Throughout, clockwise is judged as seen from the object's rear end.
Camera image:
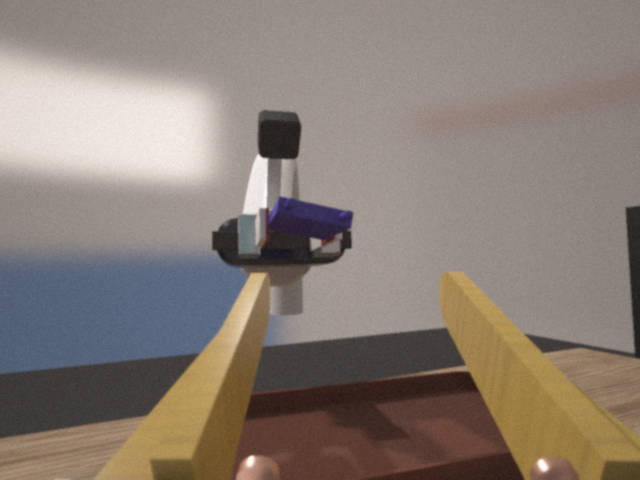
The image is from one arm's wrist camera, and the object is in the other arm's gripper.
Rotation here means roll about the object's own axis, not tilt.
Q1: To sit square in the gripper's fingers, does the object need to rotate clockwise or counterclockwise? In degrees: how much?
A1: clockwise, 12 deg
